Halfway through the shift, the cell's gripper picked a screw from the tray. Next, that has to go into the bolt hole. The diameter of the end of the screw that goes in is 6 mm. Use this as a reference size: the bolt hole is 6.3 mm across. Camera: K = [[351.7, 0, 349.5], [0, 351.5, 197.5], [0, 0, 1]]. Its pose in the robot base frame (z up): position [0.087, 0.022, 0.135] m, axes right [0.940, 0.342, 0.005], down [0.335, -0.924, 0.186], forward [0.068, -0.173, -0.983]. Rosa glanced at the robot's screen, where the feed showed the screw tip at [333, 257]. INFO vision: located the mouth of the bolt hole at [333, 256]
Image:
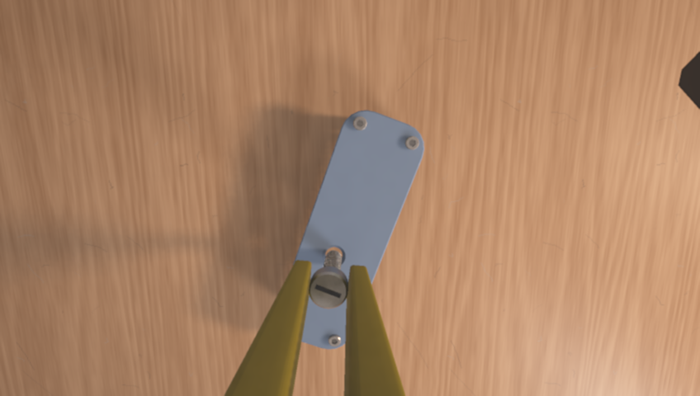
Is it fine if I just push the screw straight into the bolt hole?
Yes. It's lined up and straight, so push it straight in.

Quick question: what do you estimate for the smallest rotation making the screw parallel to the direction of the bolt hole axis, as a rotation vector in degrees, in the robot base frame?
[0, 1, 0]

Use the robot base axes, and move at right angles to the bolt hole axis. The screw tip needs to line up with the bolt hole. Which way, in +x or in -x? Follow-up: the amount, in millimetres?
0 mm
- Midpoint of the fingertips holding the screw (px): [329, 279]
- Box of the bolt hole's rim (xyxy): [325, 248, 342, 264]
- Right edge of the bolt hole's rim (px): [342, 257]
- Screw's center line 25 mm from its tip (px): [328, 286]
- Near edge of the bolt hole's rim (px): [334, 248]
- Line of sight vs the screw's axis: 20°
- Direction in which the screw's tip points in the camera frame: [0.01, -0.17, 0.98]
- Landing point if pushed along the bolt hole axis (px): [333, 256]
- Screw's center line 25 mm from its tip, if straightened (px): [330, 287]
